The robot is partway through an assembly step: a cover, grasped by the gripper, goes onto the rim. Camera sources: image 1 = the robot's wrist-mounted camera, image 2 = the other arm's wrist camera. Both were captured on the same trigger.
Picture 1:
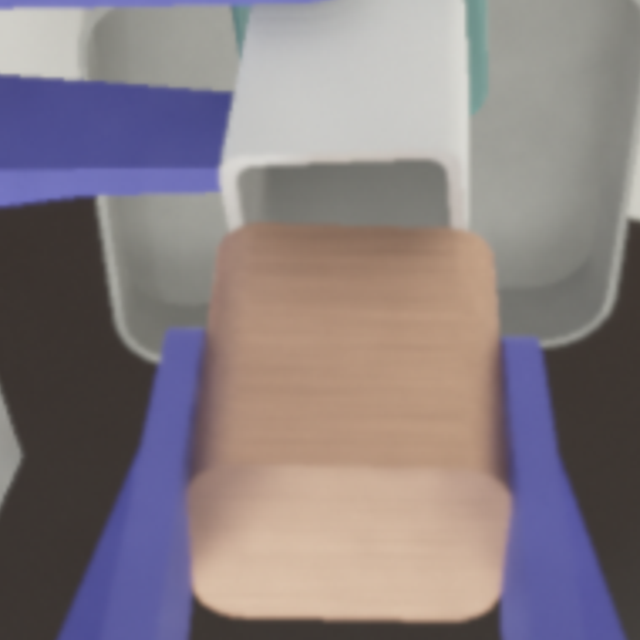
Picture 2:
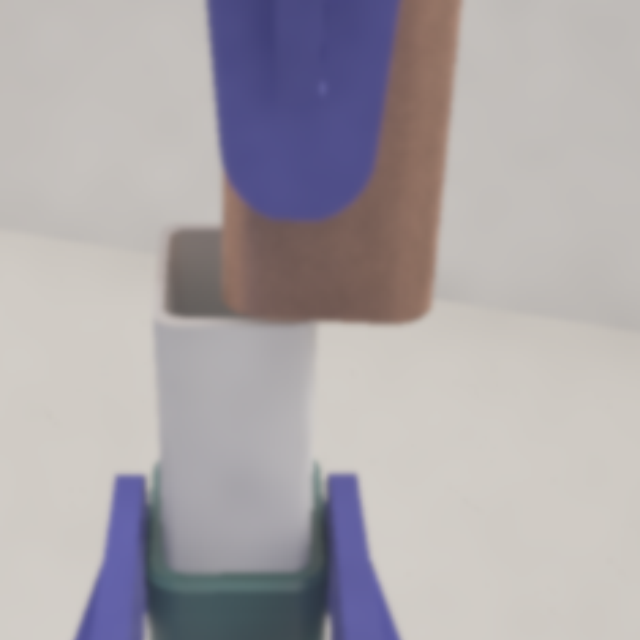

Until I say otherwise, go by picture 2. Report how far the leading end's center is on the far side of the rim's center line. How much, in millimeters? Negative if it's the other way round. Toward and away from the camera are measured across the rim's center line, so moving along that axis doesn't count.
+0.3
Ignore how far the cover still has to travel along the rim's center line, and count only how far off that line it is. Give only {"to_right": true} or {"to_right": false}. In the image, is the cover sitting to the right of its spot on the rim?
{"to_right": true}
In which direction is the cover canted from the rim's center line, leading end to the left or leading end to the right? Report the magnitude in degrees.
0°
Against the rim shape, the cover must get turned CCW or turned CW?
CCW
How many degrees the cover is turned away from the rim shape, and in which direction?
6° clockwise
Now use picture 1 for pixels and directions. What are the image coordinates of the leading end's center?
x=354, y=301
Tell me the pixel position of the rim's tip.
x=346, y=220
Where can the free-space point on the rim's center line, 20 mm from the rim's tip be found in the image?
x=329, y=401
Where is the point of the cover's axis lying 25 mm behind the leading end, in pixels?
x=348, y=538
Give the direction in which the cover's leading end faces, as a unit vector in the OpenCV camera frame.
[0.00, -0.70, 0.72]
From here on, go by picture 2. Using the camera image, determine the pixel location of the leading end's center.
x=330, y=264
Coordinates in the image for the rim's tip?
x=235, y=270
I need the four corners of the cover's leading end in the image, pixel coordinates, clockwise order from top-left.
x=245, y=209, x=428, y=218, x=432, y=330, x=216, y=318
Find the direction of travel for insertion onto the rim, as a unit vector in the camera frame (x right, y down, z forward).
[-0.01, 0.79, 0.61]
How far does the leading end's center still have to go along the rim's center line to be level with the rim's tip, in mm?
0.5 mm
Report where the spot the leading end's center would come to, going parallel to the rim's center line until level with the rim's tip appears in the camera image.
x=330, y=270
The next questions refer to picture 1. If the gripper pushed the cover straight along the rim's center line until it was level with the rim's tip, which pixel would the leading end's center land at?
x=354, y=297
